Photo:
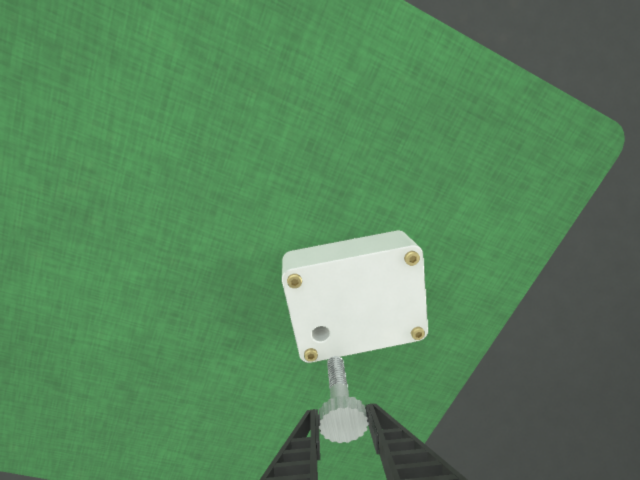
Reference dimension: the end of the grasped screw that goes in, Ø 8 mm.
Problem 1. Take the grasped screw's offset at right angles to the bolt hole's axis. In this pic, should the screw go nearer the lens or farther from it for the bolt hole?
Nearer

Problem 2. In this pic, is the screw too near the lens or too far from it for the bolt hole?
Too far

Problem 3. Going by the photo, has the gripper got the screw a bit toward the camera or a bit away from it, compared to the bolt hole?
A bit away from the camera, 14.3 mm.

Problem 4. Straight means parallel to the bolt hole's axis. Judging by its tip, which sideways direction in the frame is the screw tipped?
Right

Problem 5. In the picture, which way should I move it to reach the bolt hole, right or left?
left

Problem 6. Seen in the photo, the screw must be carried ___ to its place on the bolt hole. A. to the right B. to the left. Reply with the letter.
B

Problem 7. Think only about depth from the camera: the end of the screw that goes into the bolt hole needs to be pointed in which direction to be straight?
Away from the camera

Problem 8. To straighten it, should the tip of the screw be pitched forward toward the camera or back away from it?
The tip should be pitched back away from the camera.
